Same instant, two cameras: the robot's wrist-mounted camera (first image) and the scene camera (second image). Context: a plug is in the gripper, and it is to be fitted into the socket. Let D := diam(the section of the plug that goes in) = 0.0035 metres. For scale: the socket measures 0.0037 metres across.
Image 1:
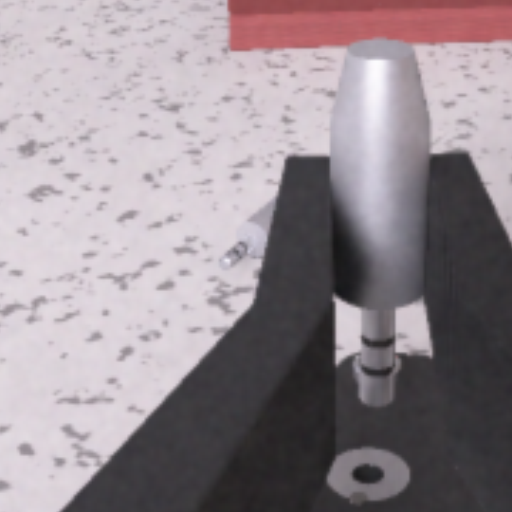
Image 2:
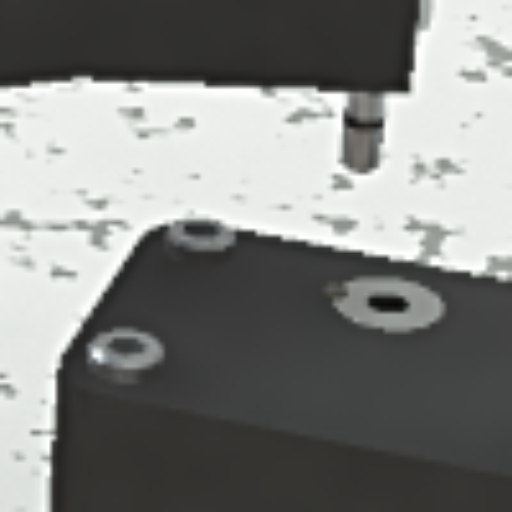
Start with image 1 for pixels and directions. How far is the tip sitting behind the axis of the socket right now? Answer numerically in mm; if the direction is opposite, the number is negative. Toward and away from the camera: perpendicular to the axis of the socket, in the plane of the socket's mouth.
-3.7
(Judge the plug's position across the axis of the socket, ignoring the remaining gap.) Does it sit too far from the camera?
No.
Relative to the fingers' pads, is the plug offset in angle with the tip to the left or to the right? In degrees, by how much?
0°
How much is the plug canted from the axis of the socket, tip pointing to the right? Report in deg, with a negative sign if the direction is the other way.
0
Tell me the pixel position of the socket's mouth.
(367, 474)
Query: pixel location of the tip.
(376, 400)
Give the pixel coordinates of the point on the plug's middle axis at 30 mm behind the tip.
(380, 136)
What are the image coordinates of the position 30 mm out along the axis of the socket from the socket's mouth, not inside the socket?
(370, 241)
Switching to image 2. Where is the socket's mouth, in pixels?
(388, 303)
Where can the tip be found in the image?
(359, 167)
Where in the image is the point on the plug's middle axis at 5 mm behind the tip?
(364, 114)
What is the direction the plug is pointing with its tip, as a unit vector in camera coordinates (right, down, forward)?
[-0.08, 0.91, 0.41]
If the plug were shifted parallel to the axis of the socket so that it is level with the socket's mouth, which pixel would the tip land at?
(345, 304)
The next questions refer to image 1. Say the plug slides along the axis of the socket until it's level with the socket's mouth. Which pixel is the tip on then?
(375, 495)
